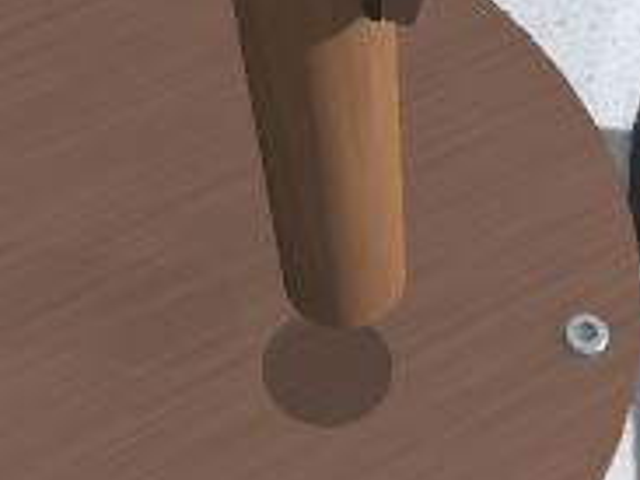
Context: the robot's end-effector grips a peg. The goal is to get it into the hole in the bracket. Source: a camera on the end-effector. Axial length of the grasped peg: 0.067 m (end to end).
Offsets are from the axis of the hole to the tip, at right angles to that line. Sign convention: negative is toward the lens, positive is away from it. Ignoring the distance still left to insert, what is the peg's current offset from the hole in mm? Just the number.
5.3
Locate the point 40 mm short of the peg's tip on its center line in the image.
(320, 59)
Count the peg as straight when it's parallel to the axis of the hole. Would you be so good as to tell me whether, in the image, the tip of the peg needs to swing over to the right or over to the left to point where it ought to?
It needs to swing 3° over to the left.
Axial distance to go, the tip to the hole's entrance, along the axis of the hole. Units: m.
0.0133 m
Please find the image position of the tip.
(344, 279)
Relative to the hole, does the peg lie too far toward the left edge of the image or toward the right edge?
It lies too far toward the right edge.
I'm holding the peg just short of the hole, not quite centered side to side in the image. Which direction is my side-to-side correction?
Leftward.
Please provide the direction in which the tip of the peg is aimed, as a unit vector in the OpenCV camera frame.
[-0.06, 0.43, 0.90]
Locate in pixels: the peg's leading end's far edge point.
(343, 233)
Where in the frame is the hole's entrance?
(327, 367)
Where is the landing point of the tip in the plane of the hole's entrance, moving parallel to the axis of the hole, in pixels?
(345, 330)
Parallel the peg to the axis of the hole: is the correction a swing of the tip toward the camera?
No
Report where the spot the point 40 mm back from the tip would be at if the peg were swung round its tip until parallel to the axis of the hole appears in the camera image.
(343, 73)
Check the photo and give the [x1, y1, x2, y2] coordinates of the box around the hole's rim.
[262, 310, 392, 426]
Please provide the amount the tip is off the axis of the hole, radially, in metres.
0.0058 m
